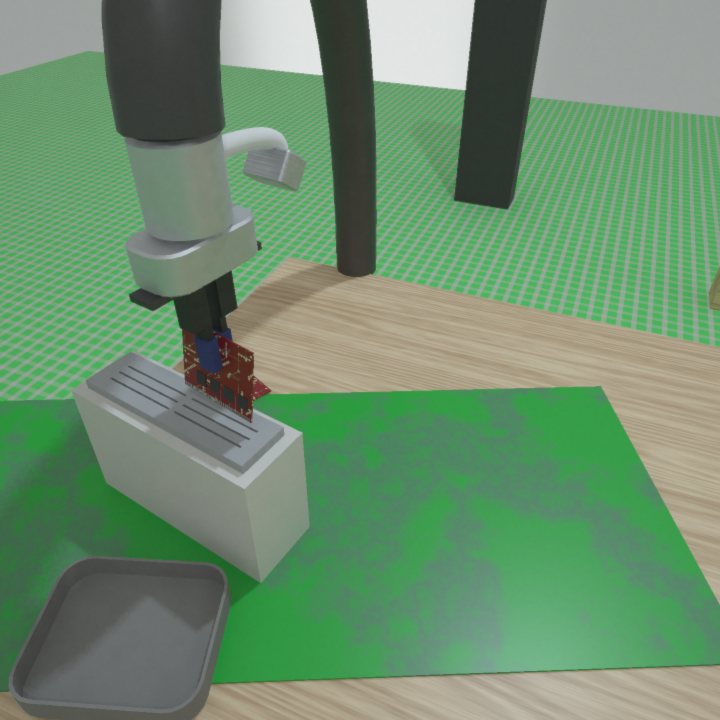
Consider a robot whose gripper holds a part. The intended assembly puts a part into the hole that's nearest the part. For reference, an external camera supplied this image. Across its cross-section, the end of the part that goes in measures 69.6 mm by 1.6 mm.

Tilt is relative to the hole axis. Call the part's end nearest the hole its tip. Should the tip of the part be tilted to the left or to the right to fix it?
The tip should be tilted to the right.
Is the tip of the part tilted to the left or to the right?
The tip is tilted to the left.
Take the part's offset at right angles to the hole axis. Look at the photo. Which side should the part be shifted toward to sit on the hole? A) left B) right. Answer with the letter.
B
